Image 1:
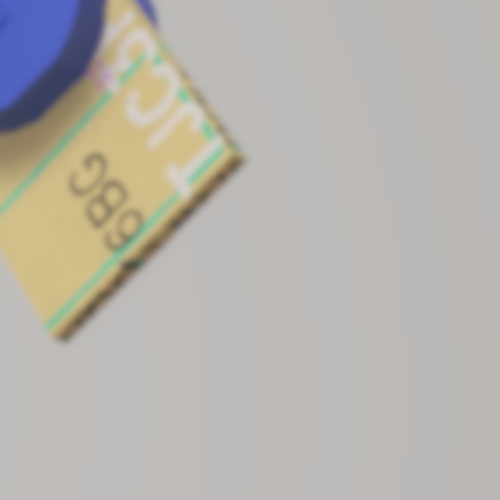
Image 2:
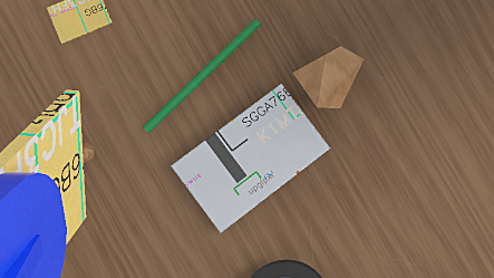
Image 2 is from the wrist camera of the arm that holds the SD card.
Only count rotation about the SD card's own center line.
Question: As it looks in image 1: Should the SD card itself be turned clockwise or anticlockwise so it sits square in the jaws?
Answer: Clockwise
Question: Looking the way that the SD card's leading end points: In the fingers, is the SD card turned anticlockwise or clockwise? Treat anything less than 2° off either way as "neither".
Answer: Clockwise
